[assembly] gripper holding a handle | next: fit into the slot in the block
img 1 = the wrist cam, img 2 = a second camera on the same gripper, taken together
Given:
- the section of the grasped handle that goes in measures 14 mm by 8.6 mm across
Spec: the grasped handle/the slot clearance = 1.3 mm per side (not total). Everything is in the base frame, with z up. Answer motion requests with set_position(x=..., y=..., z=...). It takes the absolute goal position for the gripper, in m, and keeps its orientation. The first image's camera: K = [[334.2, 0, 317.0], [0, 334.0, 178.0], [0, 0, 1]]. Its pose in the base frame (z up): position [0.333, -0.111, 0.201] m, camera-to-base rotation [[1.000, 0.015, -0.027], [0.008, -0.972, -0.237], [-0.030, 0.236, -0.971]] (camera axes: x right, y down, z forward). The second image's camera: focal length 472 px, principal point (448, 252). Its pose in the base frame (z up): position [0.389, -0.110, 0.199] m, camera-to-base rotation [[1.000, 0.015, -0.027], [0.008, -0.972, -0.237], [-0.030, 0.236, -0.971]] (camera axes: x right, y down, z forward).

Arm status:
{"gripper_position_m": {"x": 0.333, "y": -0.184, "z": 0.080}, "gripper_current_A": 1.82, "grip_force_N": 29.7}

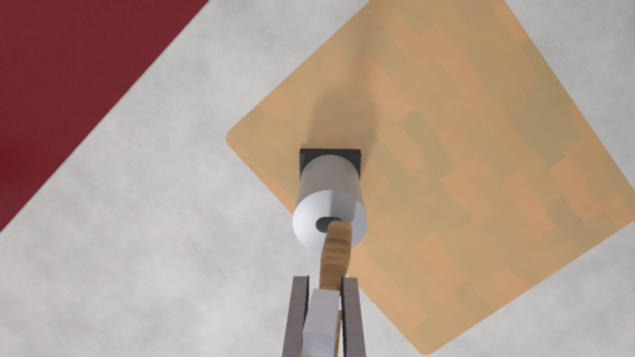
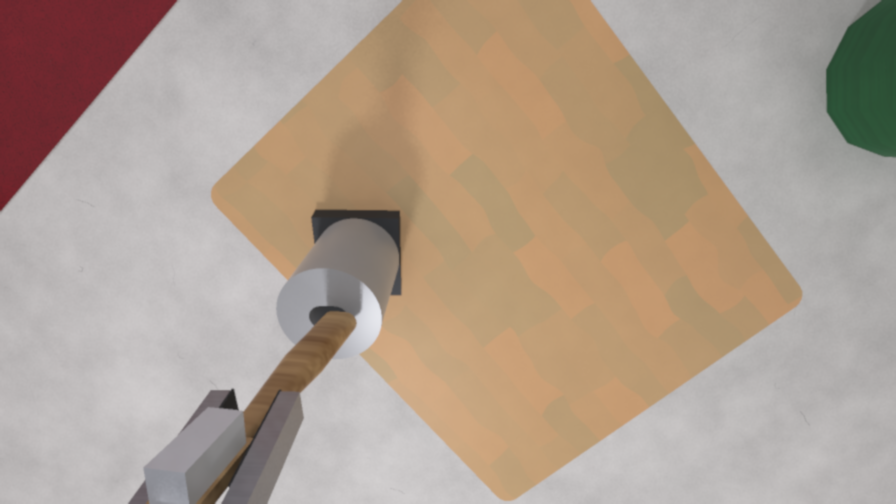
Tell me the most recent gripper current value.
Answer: 1.82 A

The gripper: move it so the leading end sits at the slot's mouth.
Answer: set_position(x=0.326, y=-0.185, z=0.079)
